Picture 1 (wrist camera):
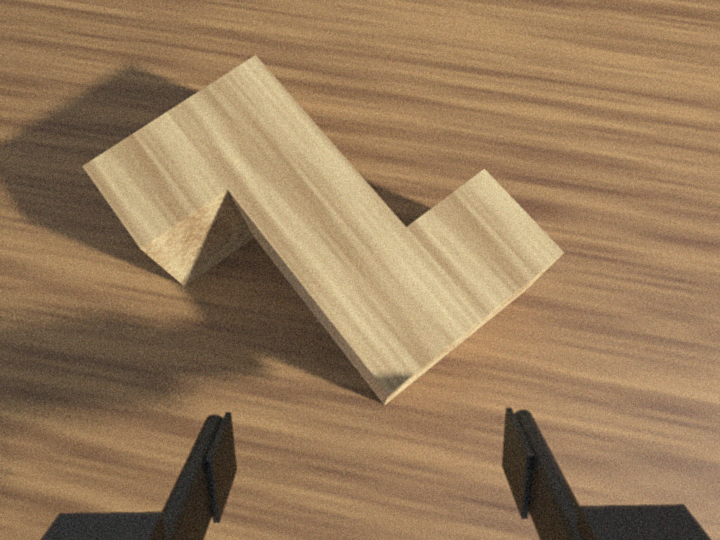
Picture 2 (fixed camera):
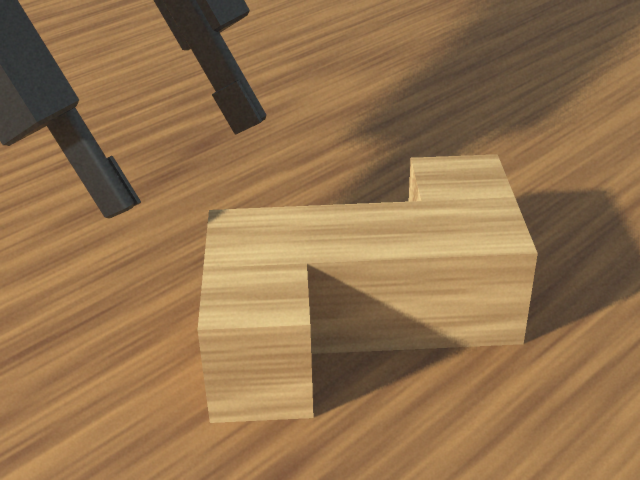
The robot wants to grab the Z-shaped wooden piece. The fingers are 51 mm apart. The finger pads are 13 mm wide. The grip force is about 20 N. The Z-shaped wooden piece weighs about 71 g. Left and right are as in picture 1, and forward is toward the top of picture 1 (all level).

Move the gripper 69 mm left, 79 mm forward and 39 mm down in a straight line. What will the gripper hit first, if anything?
The Z-shaped wooden piece
